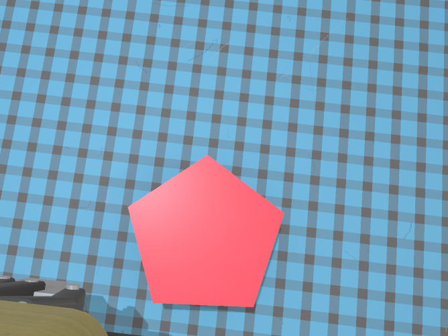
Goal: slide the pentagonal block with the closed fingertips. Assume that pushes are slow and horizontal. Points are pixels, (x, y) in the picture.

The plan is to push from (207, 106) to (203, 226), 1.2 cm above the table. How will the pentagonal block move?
It slides along with almost no turn.

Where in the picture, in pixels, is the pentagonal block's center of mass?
(203, 236)

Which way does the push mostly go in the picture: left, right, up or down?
down
